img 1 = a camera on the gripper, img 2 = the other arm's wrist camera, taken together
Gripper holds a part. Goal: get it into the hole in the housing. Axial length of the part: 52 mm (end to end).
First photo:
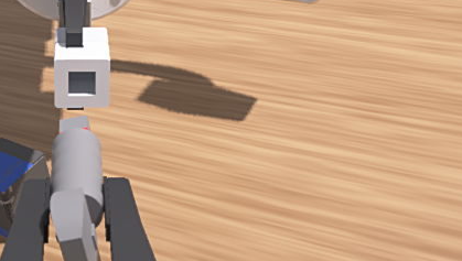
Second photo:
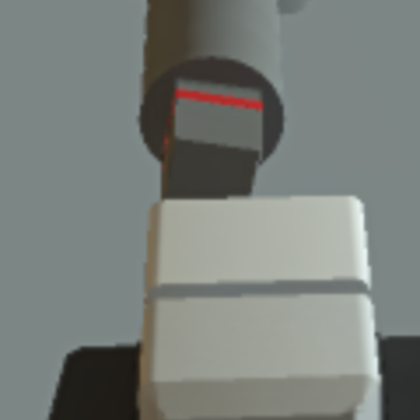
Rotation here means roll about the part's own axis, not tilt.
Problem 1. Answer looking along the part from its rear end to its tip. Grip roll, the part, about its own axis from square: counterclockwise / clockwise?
counterclockwise

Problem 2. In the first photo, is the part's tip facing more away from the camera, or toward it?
away

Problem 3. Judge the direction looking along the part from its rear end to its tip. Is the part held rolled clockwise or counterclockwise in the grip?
counterclockwise

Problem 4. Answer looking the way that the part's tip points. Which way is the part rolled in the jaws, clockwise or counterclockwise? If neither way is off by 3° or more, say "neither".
counterclockwise

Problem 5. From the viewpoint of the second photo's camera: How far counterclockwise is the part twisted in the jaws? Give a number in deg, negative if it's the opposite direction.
-12
